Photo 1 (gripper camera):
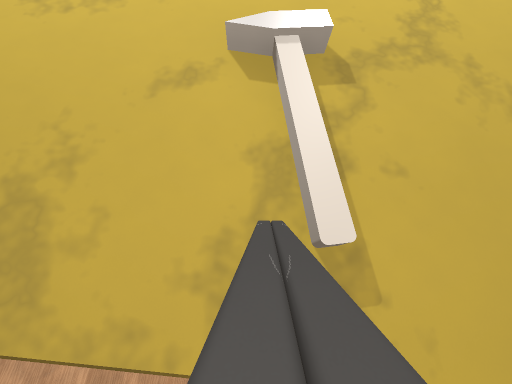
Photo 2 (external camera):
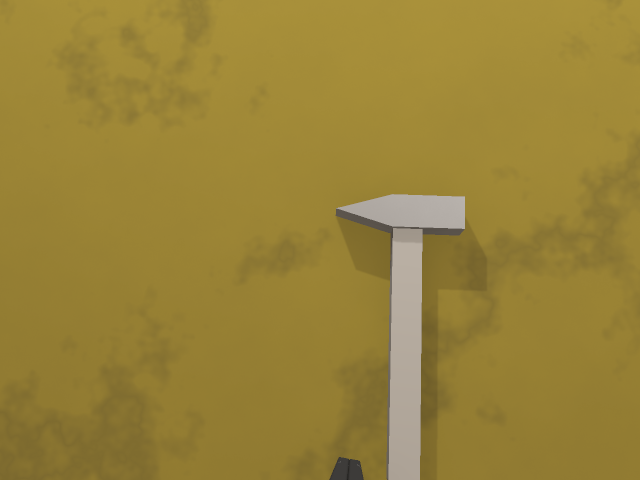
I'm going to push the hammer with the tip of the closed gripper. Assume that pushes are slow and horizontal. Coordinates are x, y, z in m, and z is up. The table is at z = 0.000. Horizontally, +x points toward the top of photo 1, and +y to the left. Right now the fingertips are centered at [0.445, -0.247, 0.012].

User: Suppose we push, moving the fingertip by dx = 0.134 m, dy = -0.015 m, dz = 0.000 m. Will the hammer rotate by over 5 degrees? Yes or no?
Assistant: Yes
